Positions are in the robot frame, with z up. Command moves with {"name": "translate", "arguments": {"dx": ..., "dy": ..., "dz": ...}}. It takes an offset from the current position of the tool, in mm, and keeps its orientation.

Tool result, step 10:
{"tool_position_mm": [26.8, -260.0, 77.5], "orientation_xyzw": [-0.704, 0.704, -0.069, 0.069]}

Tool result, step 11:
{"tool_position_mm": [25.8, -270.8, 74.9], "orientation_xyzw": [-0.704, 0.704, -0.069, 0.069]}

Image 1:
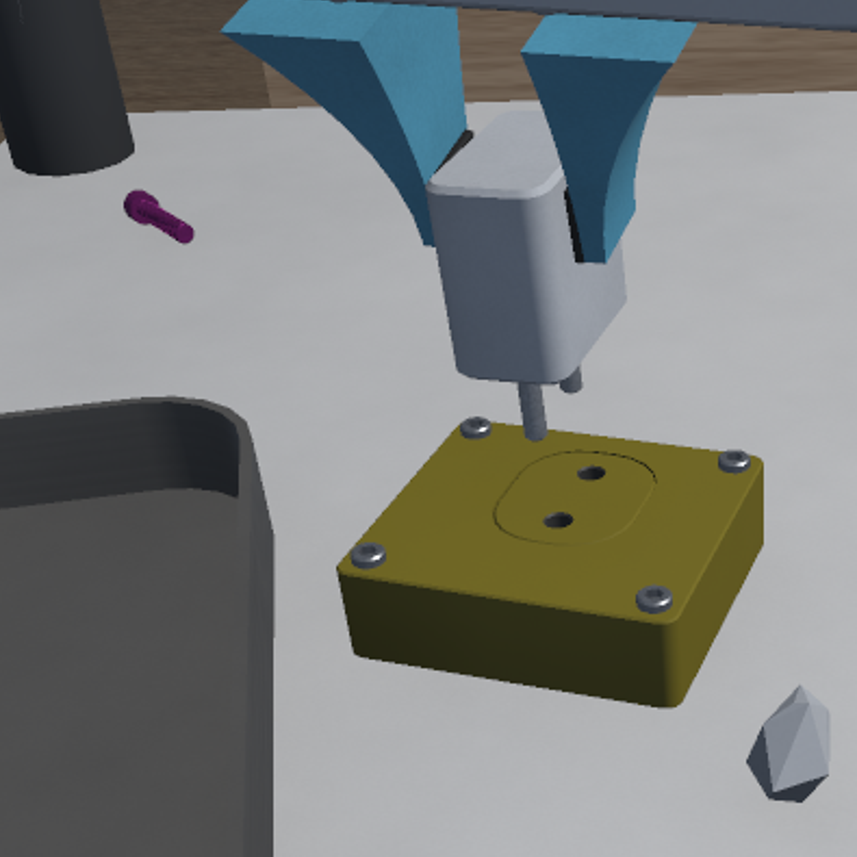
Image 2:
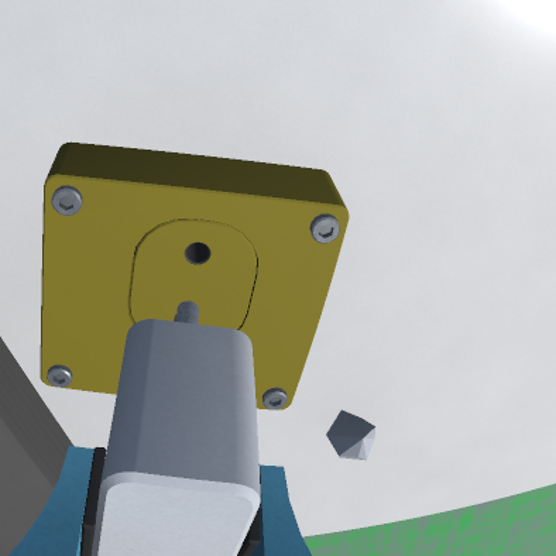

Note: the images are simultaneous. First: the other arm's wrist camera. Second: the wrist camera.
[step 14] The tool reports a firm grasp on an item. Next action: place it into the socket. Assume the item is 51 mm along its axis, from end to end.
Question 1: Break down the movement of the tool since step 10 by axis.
[-1.0, -10.8, -2.6]
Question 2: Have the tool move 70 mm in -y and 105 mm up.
{"name": "translate", "arguments": {"dx": 0.0, "dy": -70.0, "dz": 105.0}}
